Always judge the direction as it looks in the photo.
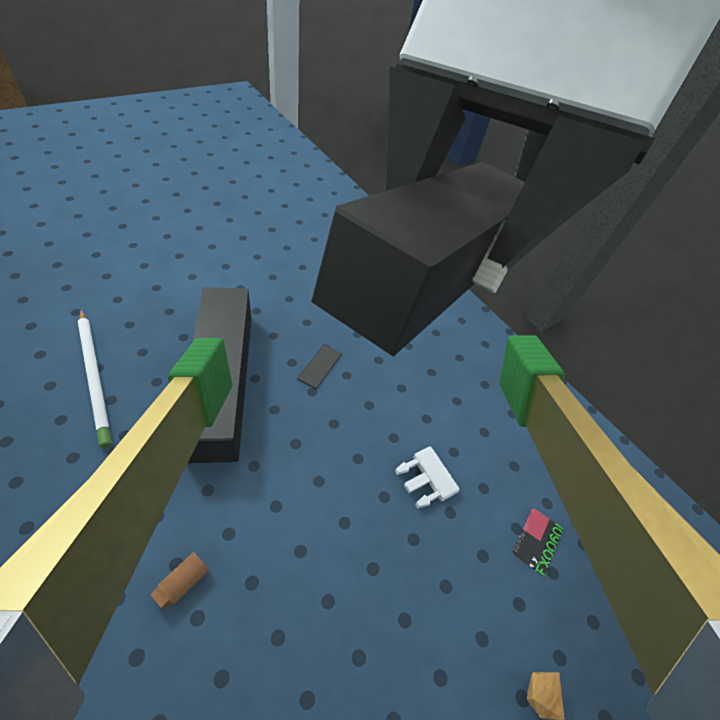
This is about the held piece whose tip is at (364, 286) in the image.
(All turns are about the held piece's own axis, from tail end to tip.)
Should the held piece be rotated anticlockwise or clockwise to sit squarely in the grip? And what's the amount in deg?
anticlockwise, 6°
